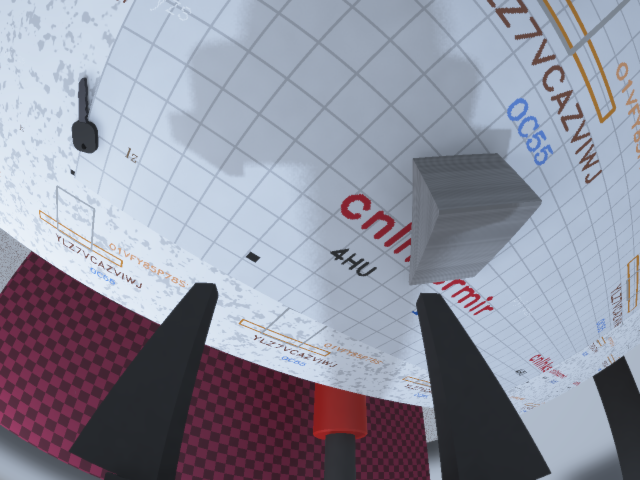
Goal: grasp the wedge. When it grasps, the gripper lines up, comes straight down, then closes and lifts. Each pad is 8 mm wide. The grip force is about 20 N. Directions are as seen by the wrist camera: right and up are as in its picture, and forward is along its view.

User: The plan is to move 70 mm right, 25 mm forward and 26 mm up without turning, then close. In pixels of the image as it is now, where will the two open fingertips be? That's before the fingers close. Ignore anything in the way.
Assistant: [387, 224] and [522, 233]

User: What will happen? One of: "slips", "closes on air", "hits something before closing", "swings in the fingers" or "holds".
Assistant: holds
